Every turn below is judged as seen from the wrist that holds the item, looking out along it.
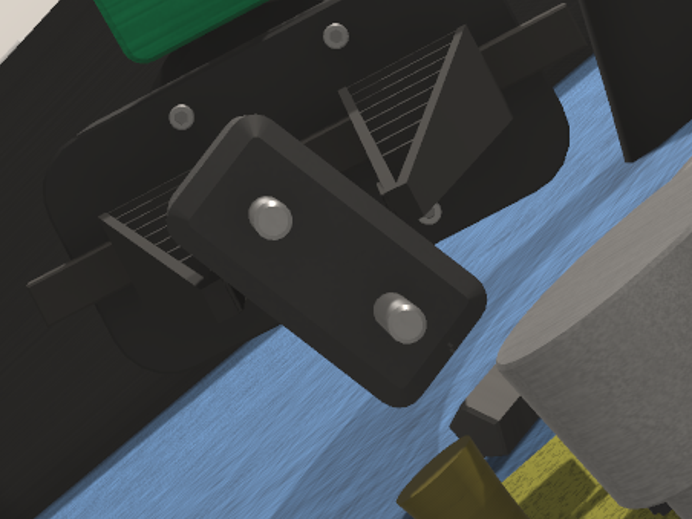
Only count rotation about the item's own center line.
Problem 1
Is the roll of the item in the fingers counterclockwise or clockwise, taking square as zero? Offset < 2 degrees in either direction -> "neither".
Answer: clockwise
